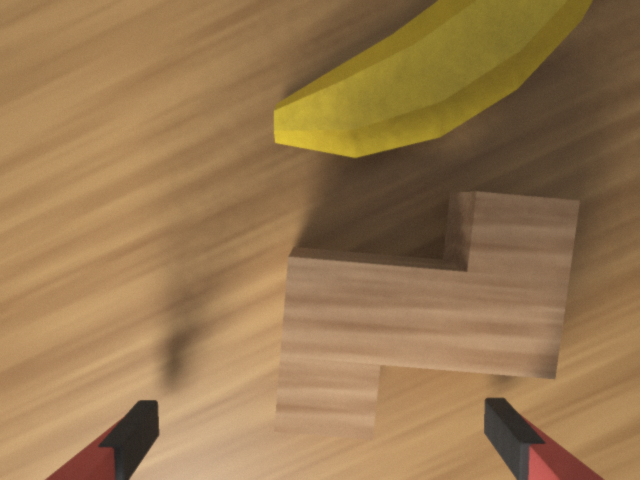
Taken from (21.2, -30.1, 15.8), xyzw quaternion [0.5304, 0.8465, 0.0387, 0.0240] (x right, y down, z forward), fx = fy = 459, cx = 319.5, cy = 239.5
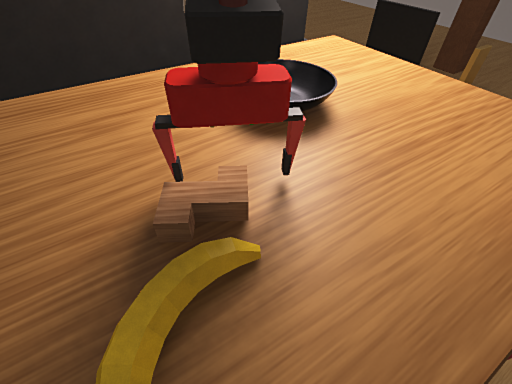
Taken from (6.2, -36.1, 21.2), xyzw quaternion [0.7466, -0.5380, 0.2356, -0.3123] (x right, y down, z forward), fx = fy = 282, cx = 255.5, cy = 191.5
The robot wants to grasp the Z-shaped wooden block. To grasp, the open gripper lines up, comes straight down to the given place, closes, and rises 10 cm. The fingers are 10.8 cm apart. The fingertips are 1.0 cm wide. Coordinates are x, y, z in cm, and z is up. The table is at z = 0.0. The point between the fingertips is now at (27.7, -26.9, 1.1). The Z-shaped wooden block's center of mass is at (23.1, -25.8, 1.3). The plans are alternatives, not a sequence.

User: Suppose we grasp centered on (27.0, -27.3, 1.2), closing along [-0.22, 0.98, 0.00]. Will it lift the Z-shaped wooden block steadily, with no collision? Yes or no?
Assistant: Yes

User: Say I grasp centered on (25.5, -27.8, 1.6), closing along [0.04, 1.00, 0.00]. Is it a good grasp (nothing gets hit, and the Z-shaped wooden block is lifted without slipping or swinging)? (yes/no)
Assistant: yes

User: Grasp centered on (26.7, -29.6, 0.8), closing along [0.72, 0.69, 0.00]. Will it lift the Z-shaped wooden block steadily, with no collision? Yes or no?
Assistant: No

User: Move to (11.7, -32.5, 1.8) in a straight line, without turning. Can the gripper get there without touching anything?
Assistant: No

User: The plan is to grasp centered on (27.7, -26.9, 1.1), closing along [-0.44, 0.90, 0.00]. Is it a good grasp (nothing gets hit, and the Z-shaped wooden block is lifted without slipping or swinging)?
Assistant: Yes

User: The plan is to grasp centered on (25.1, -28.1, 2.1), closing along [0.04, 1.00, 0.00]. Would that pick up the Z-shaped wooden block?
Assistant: Yes.

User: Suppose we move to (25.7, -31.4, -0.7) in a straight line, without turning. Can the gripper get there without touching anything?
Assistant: No.

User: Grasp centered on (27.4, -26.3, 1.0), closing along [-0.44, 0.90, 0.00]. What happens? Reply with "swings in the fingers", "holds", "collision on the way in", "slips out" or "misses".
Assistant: holds

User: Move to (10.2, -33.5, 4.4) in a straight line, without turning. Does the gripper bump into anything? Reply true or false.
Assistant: true
